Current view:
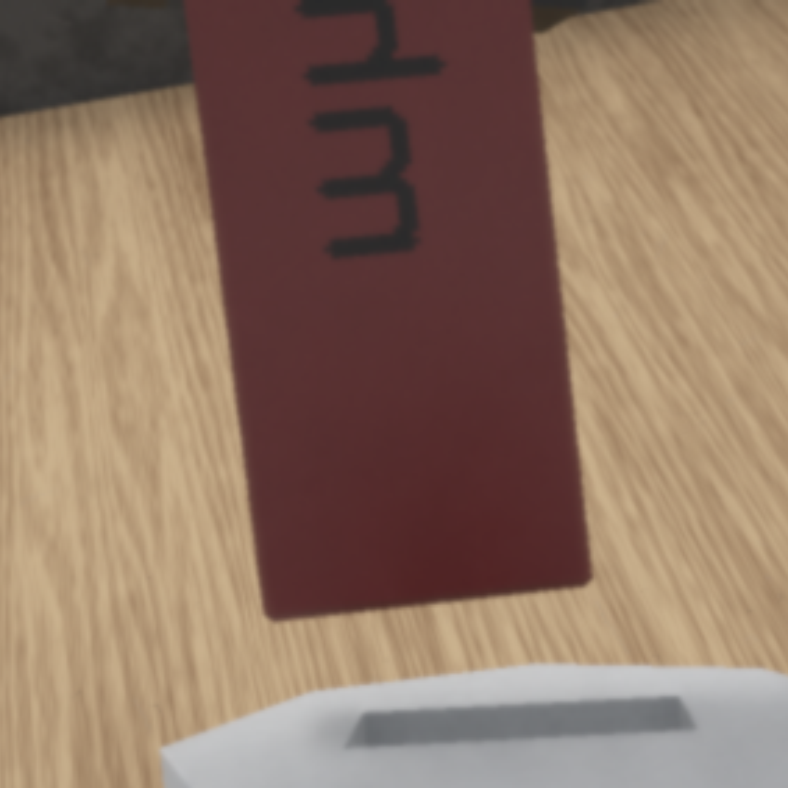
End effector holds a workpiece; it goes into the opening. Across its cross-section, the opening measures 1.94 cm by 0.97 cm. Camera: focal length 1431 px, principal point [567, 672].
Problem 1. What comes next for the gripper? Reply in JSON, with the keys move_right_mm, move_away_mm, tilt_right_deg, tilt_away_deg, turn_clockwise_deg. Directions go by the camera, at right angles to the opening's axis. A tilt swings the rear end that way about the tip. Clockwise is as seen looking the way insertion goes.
{"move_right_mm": 4.8, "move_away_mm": -3.1, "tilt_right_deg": 3, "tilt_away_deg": -6, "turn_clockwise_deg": 3}
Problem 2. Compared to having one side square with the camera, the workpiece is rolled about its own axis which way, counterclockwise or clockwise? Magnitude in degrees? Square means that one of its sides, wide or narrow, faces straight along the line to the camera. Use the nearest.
1° clockwise
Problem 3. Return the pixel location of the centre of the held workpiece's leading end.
[431, 602]
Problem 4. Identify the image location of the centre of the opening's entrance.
[521, 720]
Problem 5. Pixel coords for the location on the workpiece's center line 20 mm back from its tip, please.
[391, 258]
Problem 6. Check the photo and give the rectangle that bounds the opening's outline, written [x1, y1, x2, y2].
[343, 695, 698, 748]
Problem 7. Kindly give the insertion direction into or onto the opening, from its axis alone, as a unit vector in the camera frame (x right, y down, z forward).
[0.05, 0.98, 0.18]
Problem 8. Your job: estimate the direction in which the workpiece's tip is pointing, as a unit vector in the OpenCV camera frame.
[0.11, 0.99, 0.08]
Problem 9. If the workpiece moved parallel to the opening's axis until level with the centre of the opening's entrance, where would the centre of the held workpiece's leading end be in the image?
[439, 714]
